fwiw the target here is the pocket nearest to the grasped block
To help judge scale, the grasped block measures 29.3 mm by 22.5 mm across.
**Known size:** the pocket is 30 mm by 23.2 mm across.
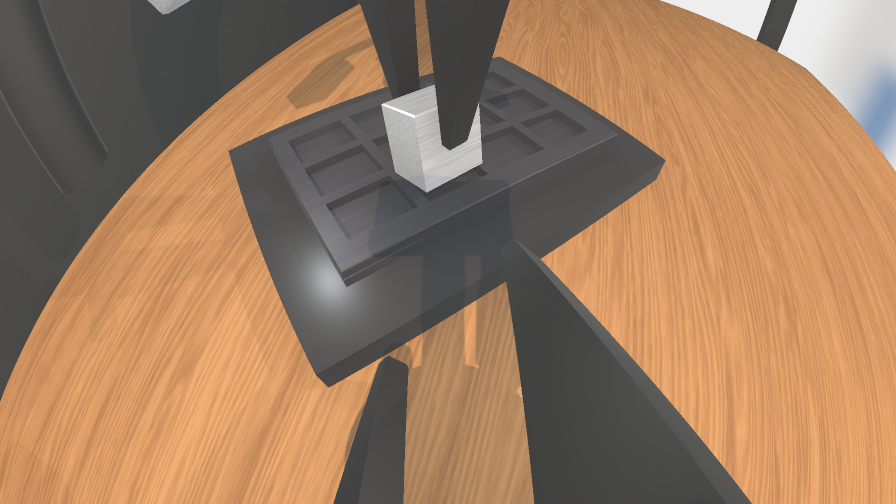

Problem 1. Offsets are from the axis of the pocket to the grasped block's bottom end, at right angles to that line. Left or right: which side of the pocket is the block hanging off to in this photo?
left
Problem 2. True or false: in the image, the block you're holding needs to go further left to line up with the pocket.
False
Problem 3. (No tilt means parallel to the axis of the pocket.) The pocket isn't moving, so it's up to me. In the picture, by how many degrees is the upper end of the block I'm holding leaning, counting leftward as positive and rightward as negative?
6°
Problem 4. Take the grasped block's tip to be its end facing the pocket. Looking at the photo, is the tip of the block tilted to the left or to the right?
To the right.
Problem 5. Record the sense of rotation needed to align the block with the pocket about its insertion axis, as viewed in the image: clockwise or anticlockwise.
clockwise
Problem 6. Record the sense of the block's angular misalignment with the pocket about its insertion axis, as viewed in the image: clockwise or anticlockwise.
anticlockwise
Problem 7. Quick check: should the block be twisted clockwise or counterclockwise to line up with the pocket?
clockwise
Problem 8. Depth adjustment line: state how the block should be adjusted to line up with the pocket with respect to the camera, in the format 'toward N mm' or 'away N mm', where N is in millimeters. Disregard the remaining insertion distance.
away 1.1 mm
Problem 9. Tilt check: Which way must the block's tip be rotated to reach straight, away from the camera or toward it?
The tip must be rotated 9° away from the camera.
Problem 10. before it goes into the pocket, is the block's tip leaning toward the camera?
yes
